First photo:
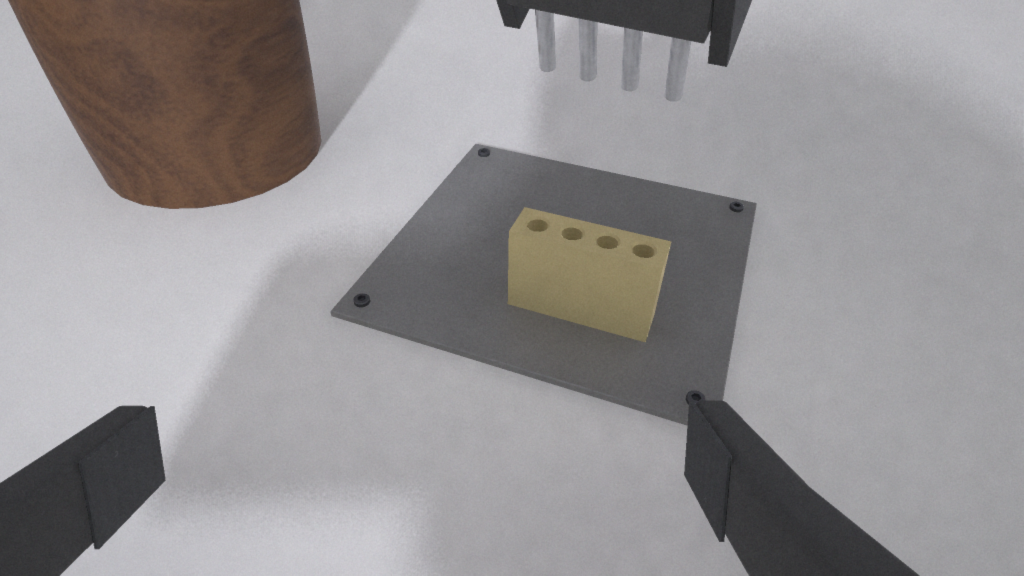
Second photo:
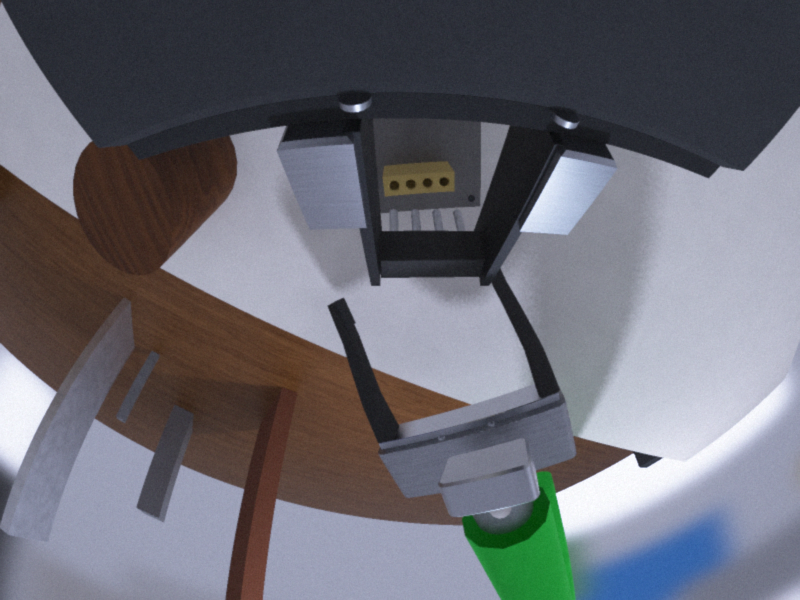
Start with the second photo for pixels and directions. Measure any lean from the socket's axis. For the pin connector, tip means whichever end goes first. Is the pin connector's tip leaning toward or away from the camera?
It's leaning toward the camera.

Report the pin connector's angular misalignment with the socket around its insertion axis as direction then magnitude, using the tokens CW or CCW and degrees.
CW 5

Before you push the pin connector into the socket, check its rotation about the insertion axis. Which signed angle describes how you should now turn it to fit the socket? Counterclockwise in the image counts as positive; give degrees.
+5°
